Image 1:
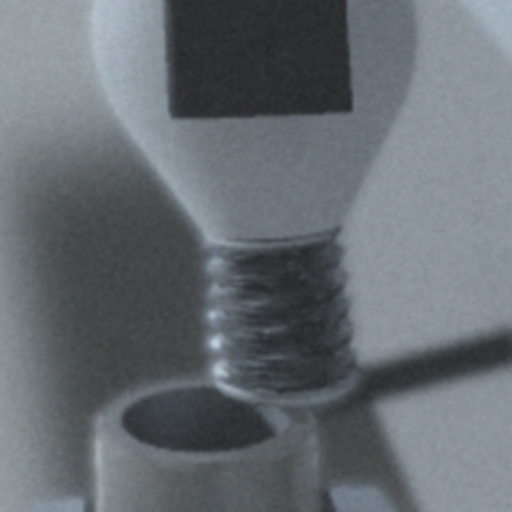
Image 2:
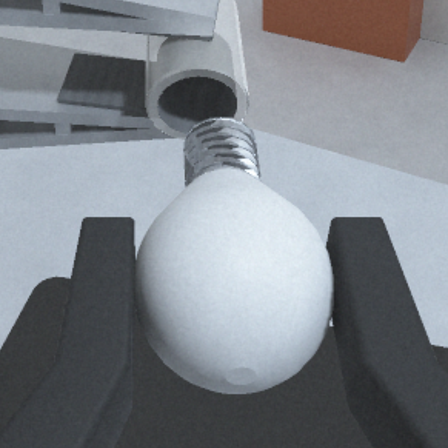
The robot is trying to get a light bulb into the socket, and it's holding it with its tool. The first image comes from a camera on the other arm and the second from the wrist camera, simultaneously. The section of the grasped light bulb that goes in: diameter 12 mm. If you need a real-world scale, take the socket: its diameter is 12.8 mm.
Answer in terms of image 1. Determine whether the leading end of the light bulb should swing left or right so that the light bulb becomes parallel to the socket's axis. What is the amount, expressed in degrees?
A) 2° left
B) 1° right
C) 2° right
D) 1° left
A

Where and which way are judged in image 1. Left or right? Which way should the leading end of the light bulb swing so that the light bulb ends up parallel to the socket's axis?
Left

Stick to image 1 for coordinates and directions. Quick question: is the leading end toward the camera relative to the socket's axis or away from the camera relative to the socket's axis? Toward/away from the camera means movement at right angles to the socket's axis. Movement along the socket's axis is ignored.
Away

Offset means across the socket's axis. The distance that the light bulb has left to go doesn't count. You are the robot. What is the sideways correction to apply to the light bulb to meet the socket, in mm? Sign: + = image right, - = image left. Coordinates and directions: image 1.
-7 mm

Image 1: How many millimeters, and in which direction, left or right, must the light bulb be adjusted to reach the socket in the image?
7 mm, left

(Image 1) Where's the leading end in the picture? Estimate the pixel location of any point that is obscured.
[287, 380]

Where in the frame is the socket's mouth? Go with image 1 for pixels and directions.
[204, 416]

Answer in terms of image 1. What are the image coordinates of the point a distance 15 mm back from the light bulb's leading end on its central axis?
[267, 183]

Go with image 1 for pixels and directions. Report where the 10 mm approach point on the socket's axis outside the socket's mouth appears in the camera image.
[197, 275]

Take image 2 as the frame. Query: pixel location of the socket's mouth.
[197, 106]

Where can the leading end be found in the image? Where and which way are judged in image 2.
[219, 141]

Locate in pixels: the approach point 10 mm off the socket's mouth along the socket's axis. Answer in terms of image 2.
[200, 152]

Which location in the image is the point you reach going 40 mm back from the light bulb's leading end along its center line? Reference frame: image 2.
[240, 366]

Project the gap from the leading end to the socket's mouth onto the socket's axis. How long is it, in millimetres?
1 mm

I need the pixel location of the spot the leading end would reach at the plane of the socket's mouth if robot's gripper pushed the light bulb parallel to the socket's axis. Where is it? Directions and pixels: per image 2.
[218, 137]

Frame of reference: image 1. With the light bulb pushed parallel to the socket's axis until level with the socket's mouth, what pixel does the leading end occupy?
[288, 394]

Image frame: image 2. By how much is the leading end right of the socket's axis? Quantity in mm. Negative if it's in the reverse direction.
3

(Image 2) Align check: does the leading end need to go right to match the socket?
No
